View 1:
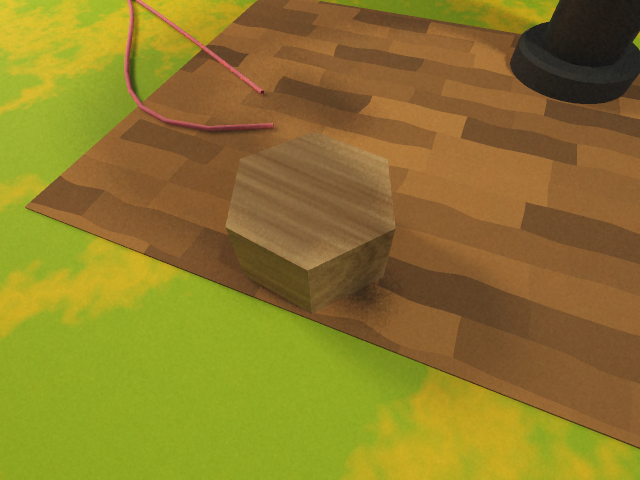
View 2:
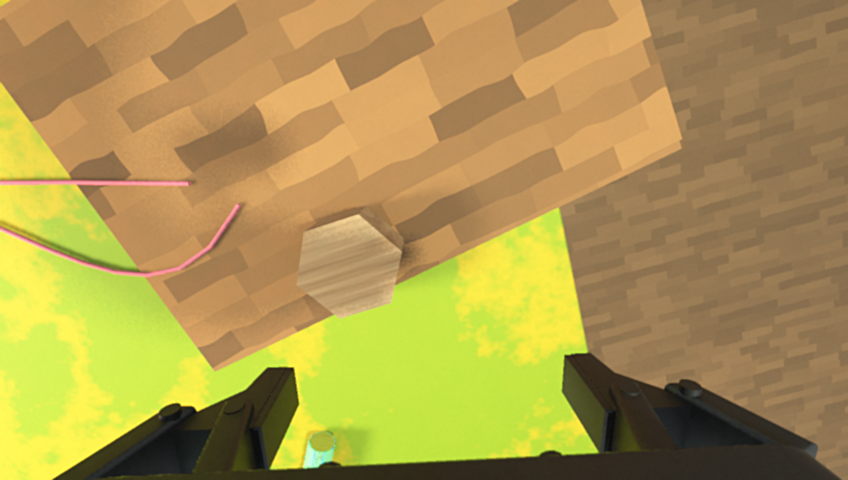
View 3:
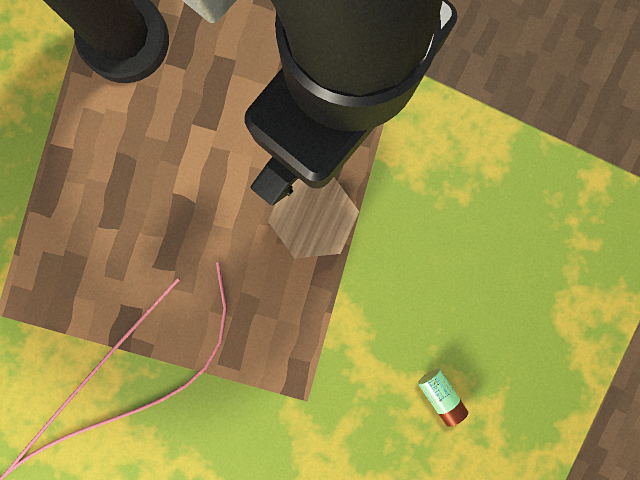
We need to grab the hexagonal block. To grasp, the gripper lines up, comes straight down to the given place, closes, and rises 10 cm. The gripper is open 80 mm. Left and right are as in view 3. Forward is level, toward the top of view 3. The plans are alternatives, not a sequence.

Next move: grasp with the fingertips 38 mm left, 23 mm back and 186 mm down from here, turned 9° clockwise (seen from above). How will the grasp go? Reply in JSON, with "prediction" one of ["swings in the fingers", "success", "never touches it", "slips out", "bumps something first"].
{"prediction": "slips out"}

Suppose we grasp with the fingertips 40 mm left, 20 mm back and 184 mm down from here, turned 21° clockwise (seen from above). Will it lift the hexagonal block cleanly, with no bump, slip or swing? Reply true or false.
false

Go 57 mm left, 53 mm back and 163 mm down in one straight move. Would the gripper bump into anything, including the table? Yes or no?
No

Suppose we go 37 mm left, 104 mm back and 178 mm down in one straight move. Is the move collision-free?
No.
